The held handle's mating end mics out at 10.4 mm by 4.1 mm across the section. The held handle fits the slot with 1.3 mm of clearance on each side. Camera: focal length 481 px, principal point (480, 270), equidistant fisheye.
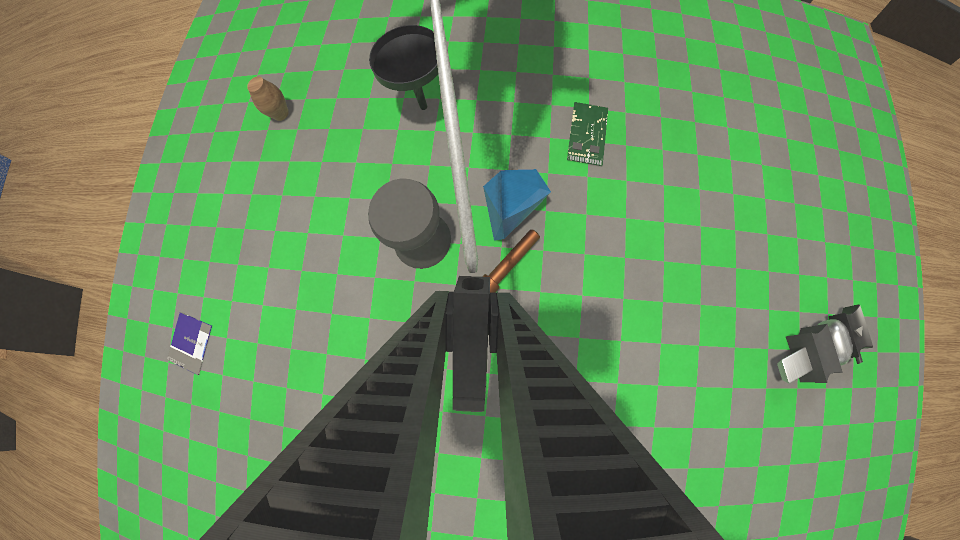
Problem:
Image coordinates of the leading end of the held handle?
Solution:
(472, 270)
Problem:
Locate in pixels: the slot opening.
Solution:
(472, 283)
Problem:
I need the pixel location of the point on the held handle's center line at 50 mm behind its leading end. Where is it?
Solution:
(449, 107)
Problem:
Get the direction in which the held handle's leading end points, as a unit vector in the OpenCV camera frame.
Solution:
[0.13, 0.95, 0.27]
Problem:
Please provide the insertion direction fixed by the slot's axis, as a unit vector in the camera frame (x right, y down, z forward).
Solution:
[-0.03, 0.96, 0.27]
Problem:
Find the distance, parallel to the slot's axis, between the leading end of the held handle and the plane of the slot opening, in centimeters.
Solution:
0.42 cm
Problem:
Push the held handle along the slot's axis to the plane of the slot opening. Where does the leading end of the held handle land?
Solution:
(472, 283)
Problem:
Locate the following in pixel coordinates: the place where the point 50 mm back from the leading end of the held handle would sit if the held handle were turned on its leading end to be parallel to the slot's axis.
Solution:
(477, 106)
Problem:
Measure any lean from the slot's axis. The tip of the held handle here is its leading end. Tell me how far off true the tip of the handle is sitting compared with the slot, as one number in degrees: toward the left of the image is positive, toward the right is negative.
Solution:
-9°
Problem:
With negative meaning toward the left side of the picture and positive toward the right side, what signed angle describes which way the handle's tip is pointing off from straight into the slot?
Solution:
+9°
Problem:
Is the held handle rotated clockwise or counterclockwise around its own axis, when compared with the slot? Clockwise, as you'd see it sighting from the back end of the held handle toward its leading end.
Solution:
counterclockwise
